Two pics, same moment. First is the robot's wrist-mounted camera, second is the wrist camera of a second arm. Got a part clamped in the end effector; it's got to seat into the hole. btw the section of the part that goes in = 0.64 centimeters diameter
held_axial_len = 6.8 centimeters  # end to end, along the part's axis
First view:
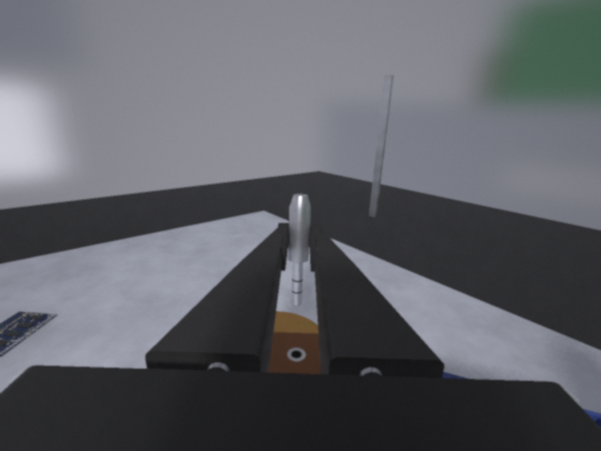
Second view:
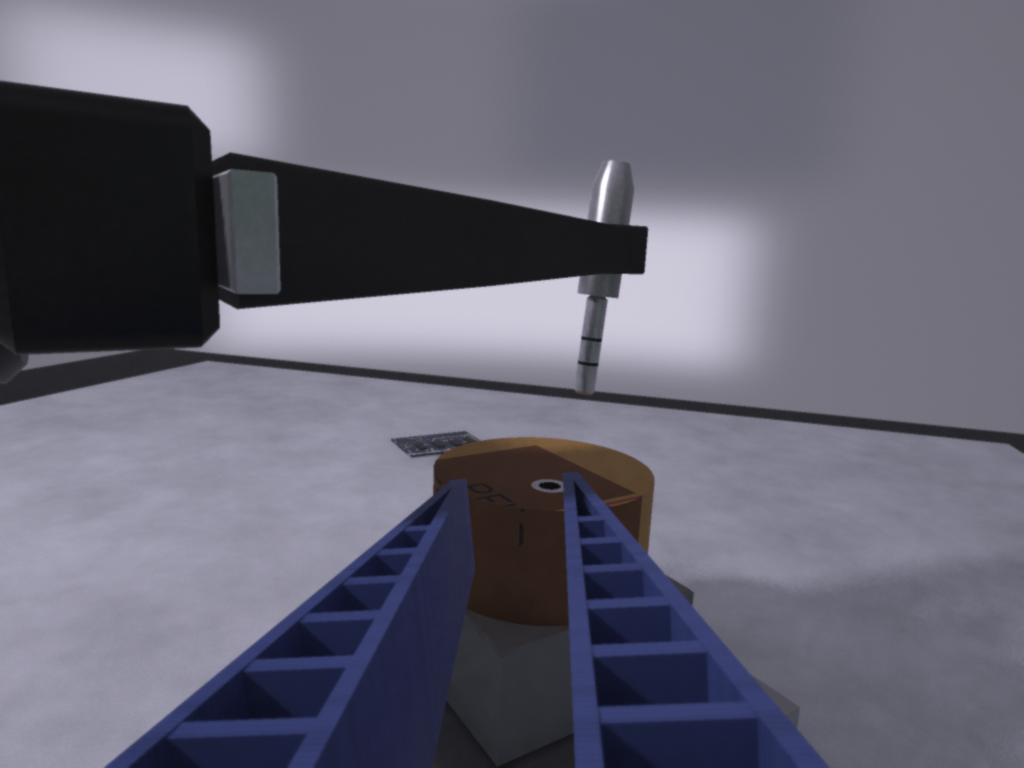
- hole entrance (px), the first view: (296, 354)
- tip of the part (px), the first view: (296, 304)
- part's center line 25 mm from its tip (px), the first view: (297, 266)
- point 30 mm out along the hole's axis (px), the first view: (297, 313)
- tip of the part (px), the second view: (583, 393)
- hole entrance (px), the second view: (549, 485)
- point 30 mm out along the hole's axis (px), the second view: (555, 390)
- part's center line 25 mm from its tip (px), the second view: (595, 312)
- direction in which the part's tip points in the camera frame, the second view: [-0.12, 0.98, 0.17]
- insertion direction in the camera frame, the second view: [-0.04, 0.98, 0.21]
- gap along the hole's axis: 27.8 mm
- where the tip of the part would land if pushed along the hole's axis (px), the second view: (578, 479)
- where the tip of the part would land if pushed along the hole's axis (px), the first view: (295, 341)
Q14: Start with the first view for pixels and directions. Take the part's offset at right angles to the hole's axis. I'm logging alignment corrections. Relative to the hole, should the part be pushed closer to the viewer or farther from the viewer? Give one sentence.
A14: It should be pushed closer to the viewer.
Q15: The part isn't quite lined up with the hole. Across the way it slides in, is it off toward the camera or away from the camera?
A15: away
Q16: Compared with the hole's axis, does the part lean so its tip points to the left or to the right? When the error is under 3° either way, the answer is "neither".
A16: neither
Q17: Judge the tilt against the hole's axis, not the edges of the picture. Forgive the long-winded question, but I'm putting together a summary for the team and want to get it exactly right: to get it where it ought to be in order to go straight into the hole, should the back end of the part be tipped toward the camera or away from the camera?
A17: Toward
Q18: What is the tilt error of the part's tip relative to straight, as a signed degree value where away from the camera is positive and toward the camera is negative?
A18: -5°
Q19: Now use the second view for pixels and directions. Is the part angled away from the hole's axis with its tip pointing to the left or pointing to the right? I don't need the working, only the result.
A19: left
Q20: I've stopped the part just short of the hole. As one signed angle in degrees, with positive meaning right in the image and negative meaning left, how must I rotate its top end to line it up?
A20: -4°
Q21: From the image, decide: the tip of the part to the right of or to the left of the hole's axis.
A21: right
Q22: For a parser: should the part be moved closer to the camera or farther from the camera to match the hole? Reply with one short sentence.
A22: It should be moved closer to the camera.
